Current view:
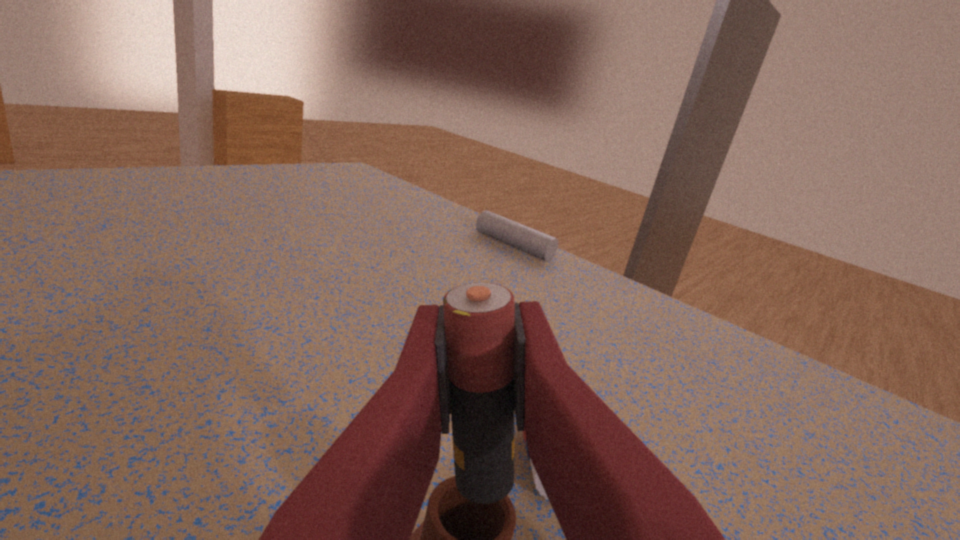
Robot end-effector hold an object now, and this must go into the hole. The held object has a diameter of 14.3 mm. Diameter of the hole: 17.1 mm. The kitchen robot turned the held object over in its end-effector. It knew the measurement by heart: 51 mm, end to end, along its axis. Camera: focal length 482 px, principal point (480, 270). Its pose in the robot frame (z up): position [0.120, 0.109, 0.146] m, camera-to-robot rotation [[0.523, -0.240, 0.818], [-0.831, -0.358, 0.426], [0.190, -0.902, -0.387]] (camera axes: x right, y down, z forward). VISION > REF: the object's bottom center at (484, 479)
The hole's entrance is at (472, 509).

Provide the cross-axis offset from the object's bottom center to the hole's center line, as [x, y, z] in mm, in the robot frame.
[-1.1, 0.7, 0.0]
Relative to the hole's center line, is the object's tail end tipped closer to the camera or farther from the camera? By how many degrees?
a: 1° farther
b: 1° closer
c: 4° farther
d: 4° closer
d
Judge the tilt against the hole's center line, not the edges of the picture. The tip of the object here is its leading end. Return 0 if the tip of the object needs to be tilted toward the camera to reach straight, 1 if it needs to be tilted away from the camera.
0
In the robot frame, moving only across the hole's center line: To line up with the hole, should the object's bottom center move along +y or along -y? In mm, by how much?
+y, 1 mm
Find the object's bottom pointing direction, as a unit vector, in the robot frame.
[0.13, -0.18, -0.98]
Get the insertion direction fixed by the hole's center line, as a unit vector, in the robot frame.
[0.00, 0.00, -1.00]
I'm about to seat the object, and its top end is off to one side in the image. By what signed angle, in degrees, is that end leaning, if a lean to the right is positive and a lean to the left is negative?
-12°
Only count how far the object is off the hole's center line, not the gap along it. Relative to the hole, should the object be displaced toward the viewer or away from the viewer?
Toward the viewer
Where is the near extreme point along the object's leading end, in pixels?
(478, 504)
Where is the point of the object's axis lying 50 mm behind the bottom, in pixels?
(478, 296)
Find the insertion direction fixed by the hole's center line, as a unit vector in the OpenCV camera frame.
[-0.19, 0.90, 0.39]
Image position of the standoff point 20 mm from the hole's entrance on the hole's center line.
(488, 448)
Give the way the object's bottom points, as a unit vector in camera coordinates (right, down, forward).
[0.03, 0.91, 0.41]
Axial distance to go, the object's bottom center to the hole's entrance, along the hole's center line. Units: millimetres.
10 mm
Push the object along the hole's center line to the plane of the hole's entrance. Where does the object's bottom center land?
(477, 508)
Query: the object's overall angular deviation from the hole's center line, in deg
13°
